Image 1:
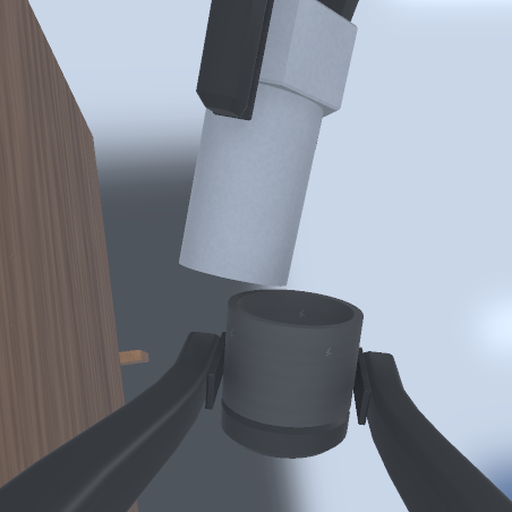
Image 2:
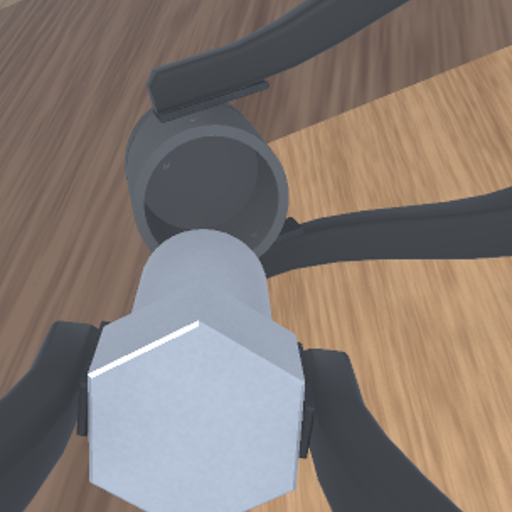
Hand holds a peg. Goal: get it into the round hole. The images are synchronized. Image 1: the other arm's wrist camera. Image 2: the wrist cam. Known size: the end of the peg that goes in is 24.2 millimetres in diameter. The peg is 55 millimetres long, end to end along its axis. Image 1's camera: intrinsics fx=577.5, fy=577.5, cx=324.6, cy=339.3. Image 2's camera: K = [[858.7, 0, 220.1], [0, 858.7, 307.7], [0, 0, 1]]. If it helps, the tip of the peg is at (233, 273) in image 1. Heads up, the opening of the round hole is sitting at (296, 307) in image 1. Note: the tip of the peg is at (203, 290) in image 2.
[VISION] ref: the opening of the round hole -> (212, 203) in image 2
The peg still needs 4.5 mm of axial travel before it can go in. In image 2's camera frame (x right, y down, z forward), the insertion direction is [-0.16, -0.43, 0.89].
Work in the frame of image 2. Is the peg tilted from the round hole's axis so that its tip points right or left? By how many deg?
Right, 7 degrees

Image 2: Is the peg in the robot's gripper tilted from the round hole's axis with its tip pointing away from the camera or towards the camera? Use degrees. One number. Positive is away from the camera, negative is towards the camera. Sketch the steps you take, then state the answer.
If it were straight, the peg would be seen about 26° from end-on
It's seen about 20° from end-on
Its tail end leans 26 - 20 = 6° towards the camera, so its tip points away from the camera
Answer: 6

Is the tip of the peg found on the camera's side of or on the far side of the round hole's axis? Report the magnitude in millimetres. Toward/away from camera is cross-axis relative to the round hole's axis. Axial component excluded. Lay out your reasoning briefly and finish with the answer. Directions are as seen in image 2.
Image 2: tip at (203, 290), round hole at (212, 203)
Image 1: tip at (233, 273), round hole at (296, 307)
Let g be the gap along the axis, d the offset away from image 2's camera, and s the offset to the right in image 2
s ≈ -7.5 mm
In image 2 it looks 14.2 mm out along the axis: 0.35 g + 0.94 d + 0.06 s = 14.2
In image 1 it looks 6.0 mm out along the axis: 0.96 g - 0.03 d - 0.27 s = 6.0
Solving: g = 4.6 mm, d = 13.9 mm
Answer: Far side, 13.9 mm
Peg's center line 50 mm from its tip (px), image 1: (279, 37)
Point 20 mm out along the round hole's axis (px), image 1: (306, 214)
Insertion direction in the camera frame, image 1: [-0.12, 0.94, 0.32]
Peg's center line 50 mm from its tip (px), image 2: (195, 418)
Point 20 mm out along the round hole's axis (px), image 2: (229, 241)
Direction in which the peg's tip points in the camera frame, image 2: [0.00, -0.37, 0.93]
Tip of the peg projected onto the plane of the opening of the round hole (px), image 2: (200, 281)
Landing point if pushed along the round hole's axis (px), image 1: (232, 292)

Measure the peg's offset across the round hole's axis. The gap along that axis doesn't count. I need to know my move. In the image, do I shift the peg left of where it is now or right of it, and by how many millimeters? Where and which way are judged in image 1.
Right of it, 14.3 mm

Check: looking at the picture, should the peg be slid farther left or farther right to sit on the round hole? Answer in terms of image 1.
Farther right
